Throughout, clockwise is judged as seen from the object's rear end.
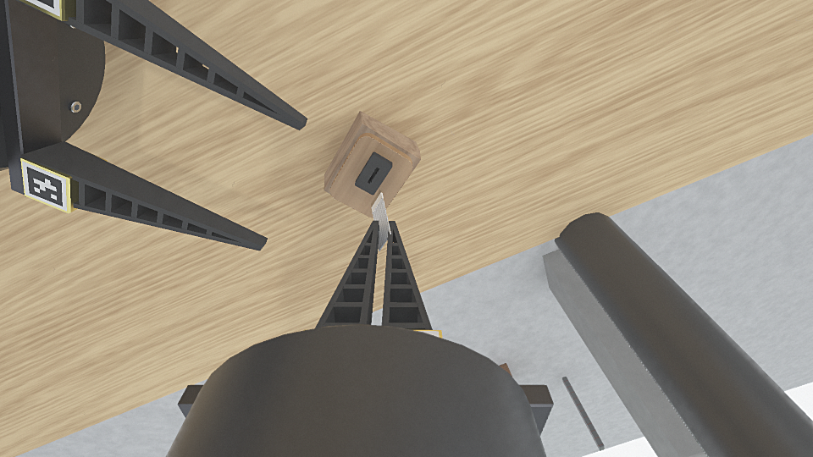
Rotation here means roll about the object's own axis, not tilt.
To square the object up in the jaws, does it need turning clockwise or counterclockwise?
counterclockwise

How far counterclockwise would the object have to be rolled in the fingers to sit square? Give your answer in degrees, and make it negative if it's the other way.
31.1
